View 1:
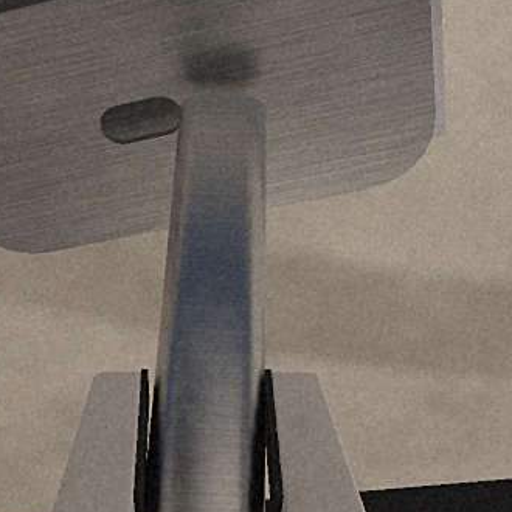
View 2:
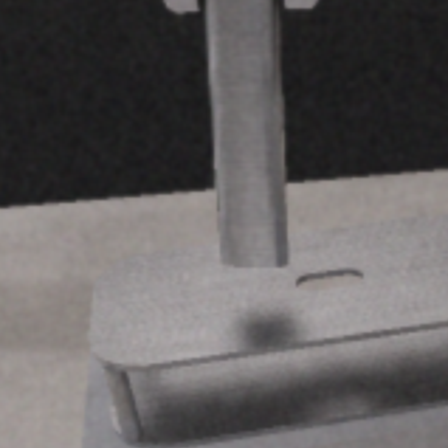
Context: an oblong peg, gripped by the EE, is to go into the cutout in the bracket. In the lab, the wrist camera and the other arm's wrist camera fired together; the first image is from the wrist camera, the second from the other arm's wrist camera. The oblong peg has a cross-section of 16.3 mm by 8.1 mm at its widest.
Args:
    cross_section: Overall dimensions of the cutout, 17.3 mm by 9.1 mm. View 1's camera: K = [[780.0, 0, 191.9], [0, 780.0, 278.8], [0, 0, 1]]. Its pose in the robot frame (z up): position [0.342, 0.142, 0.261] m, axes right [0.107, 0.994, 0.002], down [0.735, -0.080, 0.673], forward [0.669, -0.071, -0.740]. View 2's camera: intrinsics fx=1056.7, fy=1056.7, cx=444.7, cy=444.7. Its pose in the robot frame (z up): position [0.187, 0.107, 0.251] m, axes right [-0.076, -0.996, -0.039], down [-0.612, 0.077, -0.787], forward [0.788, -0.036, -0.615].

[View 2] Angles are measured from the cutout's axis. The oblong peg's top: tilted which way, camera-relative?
Away from the camera.
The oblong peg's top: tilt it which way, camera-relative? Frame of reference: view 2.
Toward the camera.
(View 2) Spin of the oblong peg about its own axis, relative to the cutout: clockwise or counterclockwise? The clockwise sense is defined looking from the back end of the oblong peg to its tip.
Clockwise
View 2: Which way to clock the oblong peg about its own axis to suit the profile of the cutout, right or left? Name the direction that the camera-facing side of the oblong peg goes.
Right
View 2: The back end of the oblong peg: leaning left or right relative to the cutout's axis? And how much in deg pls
Right, 5.9°
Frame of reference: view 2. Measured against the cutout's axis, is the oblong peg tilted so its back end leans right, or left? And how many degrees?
Right, 5.9°
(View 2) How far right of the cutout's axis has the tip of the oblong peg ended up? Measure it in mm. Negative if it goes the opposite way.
-17
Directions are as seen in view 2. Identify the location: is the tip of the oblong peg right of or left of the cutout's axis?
Left
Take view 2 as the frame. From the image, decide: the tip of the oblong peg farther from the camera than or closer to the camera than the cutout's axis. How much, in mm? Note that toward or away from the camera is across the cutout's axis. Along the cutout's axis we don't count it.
Closer, 4 mm
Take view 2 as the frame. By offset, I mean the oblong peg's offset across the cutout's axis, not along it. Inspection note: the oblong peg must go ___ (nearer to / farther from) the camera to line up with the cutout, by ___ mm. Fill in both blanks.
Farther from, 4 mm
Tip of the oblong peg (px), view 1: x=223, y=112
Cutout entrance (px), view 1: x=141, y=120
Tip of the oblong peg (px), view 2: x=255, y=262
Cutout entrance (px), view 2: x=329, y=279
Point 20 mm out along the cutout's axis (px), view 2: x=320, y=205
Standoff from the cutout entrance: 9 mm
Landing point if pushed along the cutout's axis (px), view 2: x=260, y=295
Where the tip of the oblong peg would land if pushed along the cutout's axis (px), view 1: x=221, y=89
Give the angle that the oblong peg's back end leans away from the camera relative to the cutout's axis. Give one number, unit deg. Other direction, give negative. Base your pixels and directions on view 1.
+12.5
